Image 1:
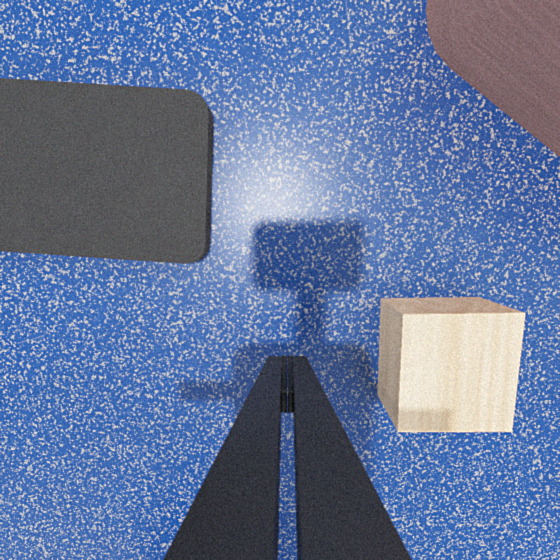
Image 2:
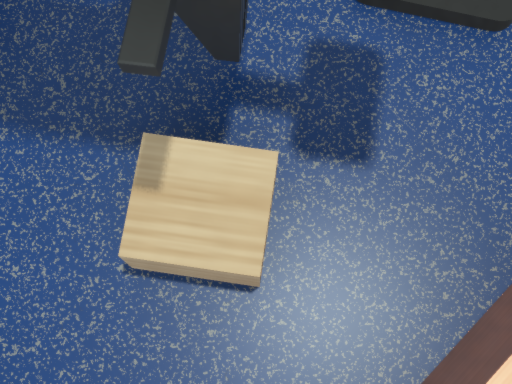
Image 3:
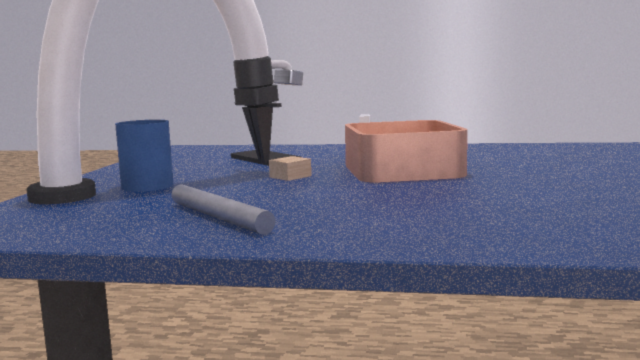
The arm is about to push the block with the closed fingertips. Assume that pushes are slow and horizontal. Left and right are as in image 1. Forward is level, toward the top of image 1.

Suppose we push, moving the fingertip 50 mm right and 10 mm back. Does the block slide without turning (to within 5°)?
No
